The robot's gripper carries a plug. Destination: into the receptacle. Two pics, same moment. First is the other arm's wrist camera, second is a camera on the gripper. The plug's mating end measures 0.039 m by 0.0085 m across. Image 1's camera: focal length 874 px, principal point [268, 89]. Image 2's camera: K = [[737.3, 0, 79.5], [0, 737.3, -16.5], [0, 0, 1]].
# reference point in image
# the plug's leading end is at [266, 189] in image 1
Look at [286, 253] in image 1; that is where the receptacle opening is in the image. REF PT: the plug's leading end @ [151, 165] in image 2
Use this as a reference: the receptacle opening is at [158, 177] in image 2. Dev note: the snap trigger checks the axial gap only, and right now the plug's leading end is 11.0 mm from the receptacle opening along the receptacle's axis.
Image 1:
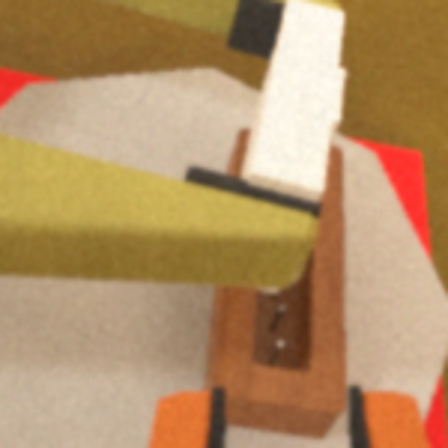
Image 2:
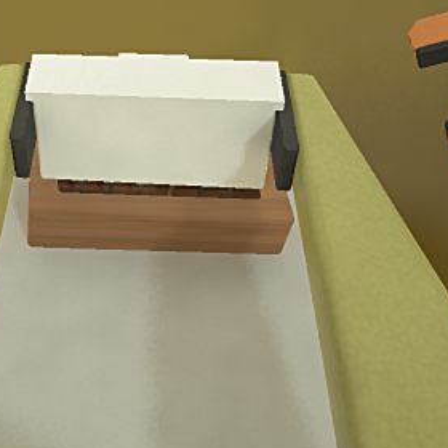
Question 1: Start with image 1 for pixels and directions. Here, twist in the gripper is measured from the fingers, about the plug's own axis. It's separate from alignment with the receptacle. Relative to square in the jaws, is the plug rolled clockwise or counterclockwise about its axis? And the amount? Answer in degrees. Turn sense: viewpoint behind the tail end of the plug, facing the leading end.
0°
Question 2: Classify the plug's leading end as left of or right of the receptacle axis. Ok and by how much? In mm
Left, 7.0 mm
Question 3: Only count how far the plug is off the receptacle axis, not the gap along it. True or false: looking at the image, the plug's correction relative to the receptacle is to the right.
True
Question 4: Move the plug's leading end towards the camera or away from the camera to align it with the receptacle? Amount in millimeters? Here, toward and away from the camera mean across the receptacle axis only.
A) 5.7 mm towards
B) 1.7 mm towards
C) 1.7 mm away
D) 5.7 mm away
B
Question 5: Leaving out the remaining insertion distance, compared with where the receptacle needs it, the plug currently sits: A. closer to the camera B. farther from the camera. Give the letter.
B
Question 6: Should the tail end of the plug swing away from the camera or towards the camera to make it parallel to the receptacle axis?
Towards
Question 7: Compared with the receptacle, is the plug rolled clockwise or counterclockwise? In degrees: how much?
Clockwise, 7°
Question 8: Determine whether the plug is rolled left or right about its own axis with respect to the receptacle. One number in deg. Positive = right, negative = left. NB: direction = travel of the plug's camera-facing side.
-7
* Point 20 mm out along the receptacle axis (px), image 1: [321, 180]
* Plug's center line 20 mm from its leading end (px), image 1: [300, 91]
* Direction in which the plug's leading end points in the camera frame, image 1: [-0.24, 0.75, 0.62]
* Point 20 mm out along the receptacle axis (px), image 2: [174, 105]
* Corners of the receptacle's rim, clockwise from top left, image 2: [58, 155], [252, 163], [262, 199], [57, 192]
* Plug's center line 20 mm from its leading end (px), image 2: [152, 85]
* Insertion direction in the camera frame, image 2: [-0.08, 0.80, 0.59]
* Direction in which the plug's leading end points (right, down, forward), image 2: [0.04, 0.80, 0.60]
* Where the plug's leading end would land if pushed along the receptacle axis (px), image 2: [143, 203]
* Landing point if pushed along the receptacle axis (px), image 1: [250, 228]
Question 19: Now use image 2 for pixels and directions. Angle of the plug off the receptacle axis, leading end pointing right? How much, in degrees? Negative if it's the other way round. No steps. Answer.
7
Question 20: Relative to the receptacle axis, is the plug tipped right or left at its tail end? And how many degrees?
Left, 7°
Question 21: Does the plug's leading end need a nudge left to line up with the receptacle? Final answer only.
No
